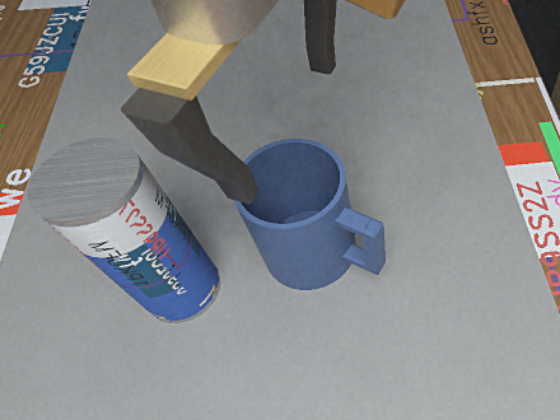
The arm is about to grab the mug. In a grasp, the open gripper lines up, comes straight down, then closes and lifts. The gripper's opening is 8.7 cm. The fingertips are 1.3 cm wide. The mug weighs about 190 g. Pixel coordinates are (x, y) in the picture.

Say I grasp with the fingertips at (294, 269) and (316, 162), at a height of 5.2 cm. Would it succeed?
Yes
